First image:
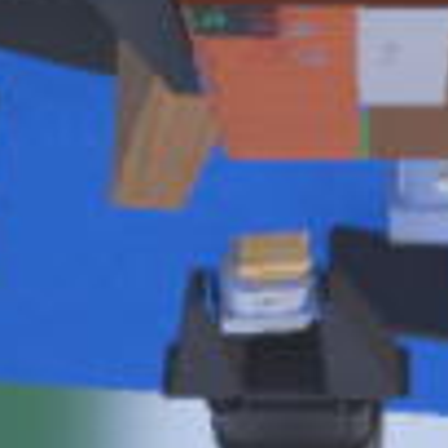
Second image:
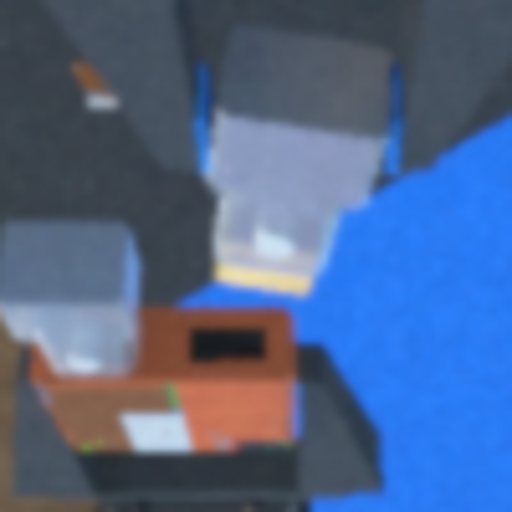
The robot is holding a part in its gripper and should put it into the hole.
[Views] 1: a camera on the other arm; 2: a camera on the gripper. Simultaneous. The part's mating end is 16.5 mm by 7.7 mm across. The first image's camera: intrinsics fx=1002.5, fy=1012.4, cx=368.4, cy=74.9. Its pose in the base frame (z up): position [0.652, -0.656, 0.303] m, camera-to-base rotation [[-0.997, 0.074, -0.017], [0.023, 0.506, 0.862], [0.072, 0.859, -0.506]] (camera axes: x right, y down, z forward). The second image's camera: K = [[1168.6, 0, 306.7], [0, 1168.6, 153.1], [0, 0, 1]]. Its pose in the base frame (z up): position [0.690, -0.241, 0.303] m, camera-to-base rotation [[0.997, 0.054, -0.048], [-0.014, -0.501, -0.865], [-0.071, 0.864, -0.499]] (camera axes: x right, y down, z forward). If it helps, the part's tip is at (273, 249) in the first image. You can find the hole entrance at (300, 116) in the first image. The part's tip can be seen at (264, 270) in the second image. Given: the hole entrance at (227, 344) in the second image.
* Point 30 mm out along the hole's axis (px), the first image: (309, 181)
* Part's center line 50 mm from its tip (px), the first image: (264, 296)
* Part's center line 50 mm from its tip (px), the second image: (303, 101)
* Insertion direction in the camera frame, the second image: [0.00, 0.50, 0.86]
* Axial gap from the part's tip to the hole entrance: 54 mm
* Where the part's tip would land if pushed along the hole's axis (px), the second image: (270, 371)
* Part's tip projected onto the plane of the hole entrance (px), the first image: (248, 146)
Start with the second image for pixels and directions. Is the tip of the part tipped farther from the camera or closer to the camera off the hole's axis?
Closer
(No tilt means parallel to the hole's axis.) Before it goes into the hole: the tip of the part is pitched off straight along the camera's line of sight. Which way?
Toward the lens
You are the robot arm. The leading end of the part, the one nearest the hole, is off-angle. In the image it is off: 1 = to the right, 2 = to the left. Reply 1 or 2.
2
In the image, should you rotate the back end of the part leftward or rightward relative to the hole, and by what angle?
Leftward, 9°
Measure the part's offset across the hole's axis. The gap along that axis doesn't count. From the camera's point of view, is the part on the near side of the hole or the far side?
The near side.
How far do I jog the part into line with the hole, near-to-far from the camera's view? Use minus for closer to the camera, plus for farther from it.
+8 mm
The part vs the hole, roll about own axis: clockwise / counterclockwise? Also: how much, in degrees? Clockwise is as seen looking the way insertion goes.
Clockwise, 6°
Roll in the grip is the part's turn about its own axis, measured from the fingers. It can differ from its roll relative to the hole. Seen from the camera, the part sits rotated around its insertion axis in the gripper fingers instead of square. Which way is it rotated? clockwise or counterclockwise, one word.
clockwise
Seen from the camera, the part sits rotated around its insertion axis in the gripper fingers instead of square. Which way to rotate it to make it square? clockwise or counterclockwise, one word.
counterclockwise
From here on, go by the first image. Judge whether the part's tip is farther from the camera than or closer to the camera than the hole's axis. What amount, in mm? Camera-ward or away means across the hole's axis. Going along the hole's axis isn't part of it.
Closer, 4 mm
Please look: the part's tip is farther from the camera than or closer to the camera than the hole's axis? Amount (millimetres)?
Closer, 4 mm
